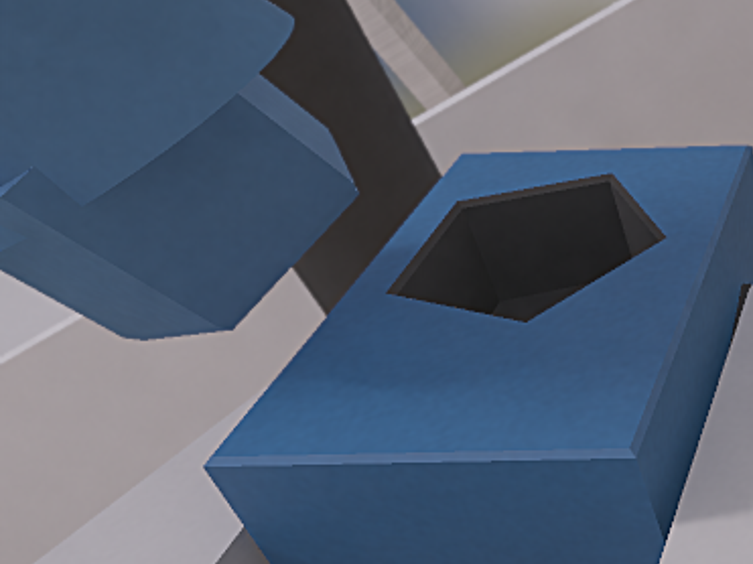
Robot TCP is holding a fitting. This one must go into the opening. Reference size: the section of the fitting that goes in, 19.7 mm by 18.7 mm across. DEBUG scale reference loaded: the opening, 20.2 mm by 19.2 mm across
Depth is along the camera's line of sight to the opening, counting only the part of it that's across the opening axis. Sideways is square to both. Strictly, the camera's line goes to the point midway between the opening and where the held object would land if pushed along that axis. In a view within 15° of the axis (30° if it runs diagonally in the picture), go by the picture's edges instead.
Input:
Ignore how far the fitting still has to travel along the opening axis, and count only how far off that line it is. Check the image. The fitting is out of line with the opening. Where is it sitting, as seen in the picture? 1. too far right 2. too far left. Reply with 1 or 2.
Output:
2
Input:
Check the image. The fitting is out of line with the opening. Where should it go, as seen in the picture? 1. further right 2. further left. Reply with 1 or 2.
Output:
1
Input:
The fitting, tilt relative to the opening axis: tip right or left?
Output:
right
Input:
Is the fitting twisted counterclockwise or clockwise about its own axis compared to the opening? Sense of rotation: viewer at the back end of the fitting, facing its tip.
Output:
counterclockwise
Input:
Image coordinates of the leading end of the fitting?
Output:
(258, 242)
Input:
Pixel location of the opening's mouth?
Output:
(531, 241)
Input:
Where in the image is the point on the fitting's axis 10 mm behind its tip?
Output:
(119, 149)
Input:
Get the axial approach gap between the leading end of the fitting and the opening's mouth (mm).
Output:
7
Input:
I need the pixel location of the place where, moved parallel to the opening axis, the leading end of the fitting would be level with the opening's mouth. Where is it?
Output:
(298, 315)
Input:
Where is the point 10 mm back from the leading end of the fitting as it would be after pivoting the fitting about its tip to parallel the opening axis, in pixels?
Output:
(190, 118)
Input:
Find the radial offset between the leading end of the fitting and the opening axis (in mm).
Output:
17
